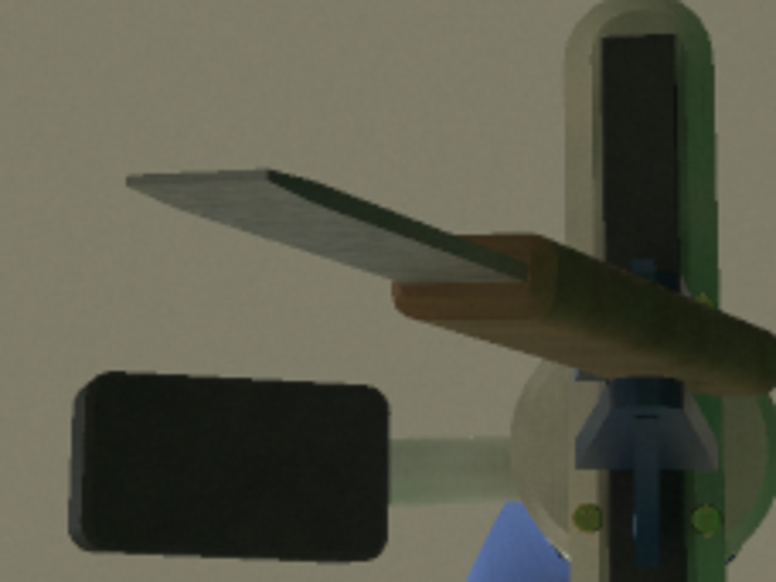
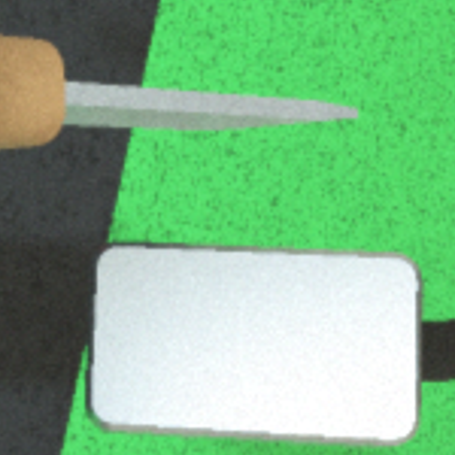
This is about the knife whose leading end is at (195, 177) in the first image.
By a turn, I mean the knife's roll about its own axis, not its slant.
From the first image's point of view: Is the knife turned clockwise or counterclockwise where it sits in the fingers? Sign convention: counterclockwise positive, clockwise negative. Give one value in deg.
-4
